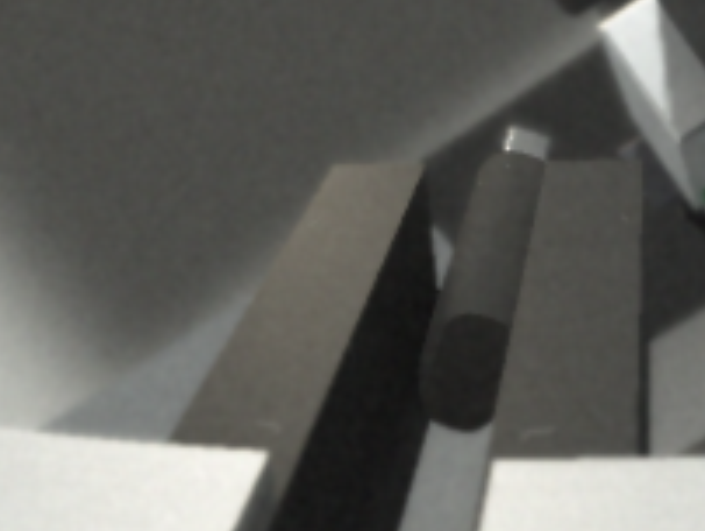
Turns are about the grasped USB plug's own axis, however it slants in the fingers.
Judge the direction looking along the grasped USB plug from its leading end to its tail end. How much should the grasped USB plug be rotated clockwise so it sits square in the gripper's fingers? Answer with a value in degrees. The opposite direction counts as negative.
+19.4
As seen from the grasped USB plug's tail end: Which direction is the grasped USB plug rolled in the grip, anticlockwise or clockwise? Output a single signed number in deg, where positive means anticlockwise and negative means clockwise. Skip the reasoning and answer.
-19.4
